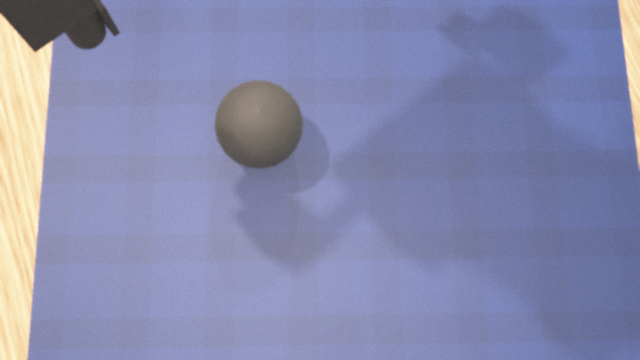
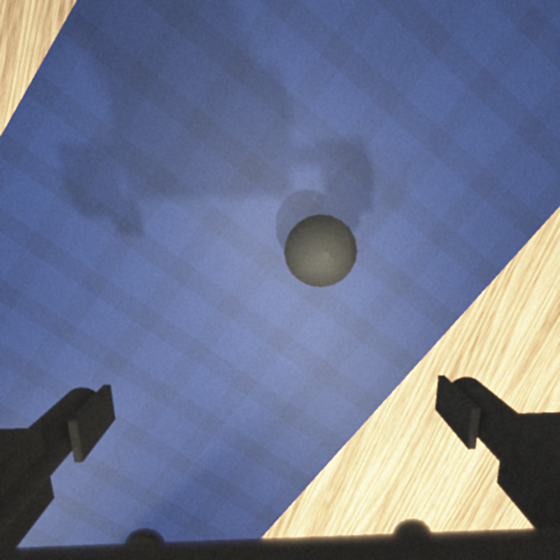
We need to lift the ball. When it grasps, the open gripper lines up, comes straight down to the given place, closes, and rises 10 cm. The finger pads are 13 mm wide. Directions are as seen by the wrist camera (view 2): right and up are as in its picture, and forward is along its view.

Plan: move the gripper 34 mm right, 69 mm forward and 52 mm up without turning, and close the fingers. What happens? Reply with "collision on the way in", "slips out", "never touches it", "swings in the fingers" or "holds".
holds

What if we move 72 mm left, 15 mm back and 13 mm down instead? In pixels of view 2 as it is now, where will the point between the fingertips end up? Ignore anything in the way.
(22, 462)

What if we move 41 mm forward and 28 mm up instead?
(277, 302)

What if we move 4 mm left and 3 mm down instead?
(263, 405)

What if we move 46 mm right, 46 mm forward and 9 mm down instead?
(374, 381)

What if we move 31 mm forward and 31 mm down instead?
(277, 443)

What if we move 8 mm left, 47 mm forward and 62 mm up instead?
(261, 232)

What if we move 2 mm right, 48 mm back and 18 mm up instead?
(282, 396)
